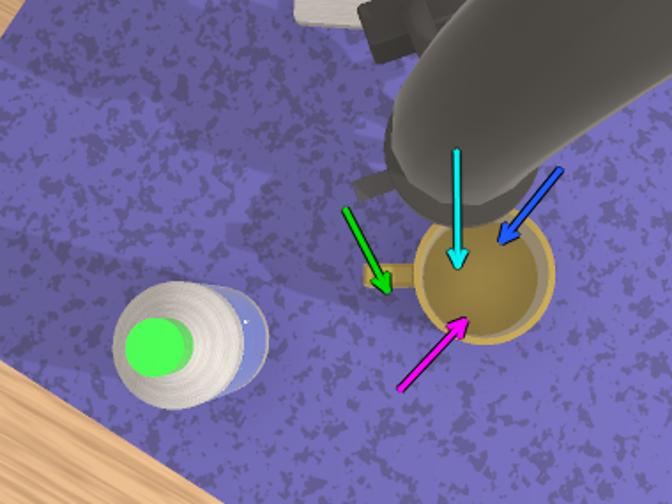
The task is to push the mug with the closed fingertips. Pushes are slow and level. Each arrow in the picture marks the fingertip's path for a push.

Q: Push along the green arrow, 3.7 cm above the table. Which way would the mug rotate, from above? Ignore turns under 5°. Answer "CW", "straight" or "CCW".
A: CCW

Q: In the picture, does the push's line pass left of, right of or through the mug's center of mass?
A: Left of it

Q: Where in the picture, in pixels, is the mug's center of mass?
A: (471, 275)

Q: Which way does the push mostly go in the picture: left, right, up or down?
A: down
